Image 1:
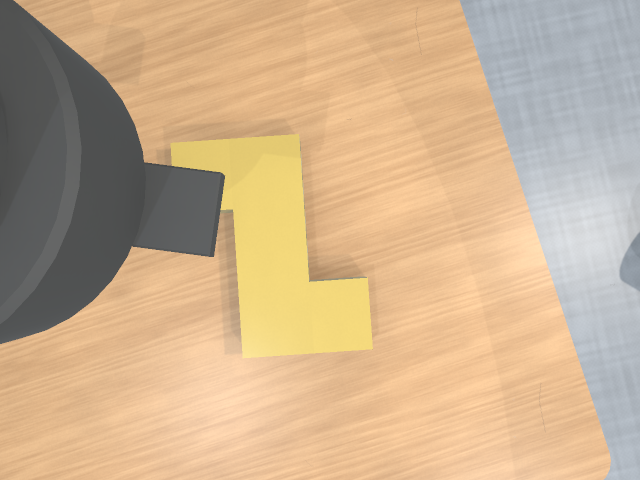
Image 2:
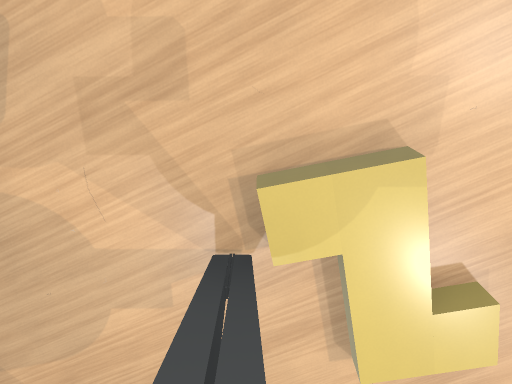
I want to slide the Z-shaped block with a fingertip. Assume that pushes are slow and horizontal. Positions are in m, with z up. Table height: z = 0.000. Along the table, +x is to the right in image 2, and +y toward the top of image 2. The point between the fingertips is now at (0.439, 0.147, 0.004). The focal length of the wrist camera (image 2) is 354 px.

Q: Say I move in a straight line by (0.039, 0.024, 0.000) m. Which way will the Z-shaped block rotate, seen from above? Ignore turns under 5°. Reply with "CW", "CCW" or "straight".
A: CW
